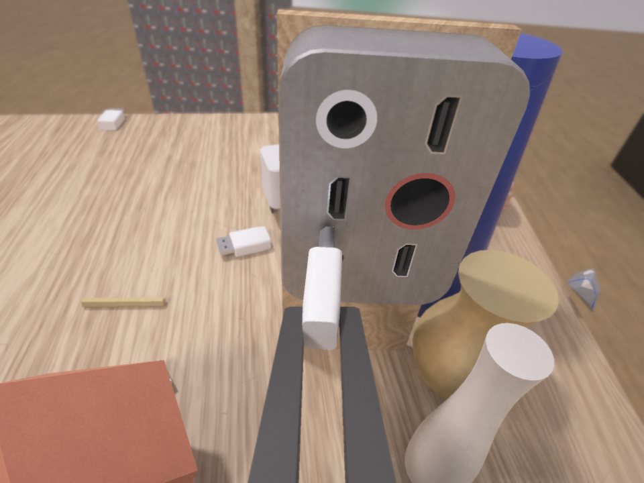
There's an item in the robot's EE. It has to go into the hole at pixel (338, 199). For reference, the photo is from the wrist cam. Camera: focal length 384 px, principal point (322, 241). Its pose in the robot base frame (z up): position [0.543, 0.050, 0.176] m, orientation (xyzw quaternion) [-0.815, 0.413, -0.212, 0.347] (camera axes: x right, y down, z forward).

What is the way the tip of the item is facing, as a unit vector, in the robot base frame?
[0.85, 0.51, 0.13]
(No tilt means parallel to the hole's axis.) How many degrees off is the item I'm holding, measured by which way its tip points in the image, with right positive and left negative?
4°
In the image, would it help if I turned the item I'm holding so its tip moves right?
No
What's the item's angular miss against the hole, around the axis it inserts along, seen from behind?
3 degrees counterclockwise
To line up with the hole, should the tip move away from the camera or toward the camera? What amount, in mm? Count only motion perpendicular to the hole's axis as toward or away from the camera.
toward, 15.3 mm
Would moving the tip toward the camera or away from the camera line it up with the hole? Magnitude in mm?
toward, 15.3 mm
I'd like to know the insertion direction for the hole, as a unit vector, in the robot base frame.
[0.82, 0.57, 0.00]
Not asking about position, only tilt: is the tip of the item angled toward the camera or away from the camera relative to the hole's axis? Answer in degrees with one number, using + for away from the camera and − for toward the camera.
-7
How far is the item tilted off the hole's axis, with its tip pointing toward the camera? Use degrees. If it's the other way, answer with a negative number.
7
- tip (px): (327, 241)
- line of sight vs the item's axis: 49°
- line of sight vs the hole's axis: 36°
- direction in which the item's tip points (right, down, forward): [0.07, -0.76, 0.65]
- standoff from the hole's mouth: 1.0 mm
